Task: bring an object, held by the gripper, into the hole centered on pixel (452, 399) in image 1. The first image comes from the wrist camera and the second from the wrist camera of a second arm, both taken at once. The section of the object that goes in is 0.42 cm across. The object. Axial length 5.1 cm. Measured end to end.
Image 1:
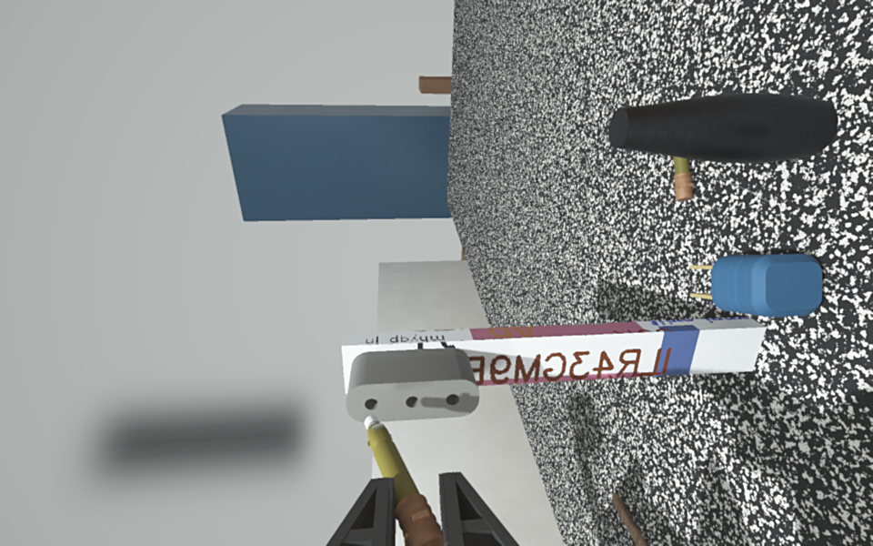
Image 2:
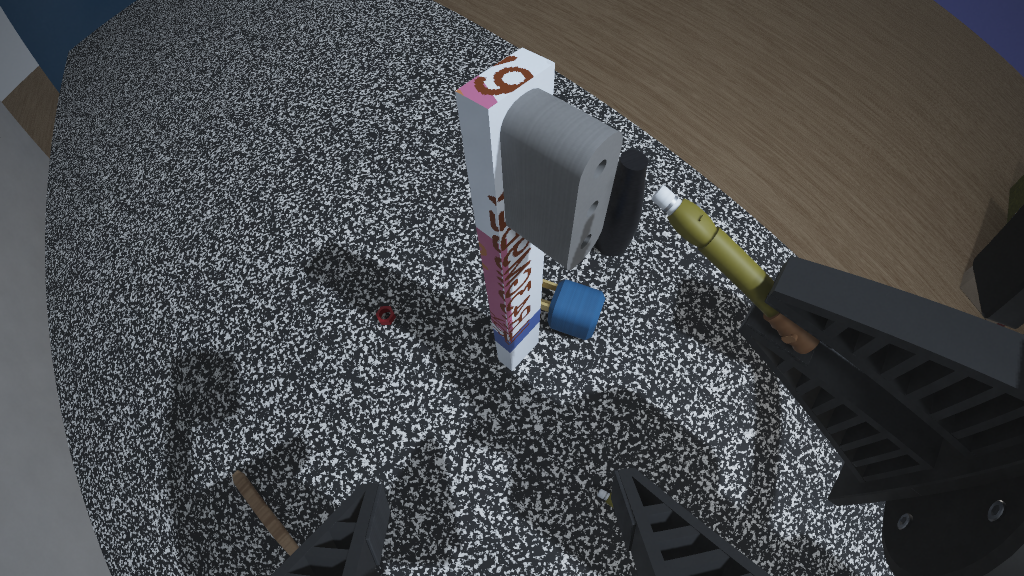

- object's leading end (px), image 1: (370, 420)
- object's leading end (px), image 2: (657, 191)
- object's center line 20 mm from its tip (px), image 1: (389, 461)
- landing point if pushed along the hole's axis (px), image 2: (608, 161)
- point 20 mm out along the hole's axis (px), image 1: (461, 440)
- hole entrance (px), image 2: (585, 241)
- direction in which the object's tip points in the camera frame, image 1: [-0.40, -0.28, 0.88]
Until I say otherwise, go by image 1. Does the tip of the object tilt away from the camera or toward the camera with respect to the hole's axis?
away
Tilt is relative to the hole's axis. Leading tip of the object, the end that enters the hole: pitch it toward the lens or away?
Toward the lens
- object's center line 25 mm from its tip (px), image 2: (740, 269)
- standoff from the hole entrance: 12.5 mm
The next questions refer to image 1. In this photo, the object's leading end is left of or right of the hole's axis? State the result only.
left
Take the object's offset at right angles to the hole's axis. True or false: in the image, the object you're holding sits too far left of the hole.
True
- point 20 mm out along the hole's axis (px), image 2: (647, 285)
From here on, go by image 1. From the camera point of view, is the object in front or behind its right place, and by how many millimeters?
In front, 5.1 mm
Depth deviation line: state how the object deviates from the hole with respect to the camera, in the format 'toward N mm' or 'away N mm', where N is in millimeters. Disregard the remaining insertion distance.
toward 5.1 mm
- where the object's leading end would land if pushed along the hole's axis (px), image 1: (372, 395)
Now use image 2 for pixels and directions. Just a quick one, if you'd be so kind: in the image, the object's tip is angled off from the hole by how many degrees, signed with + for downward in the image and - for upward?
-7°
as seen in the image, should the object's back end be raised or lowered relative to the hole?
it should be raised.
